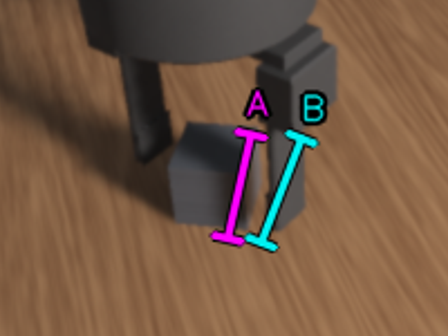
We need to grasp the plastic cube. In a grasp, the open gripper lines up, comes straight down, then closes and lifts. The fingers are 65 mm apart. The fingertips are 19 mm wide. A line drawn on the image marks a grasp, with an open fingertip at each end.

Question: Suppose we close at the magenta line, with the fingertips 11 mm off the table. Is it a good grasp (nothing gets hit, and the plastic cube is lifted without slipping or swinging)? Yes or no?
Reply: Yes
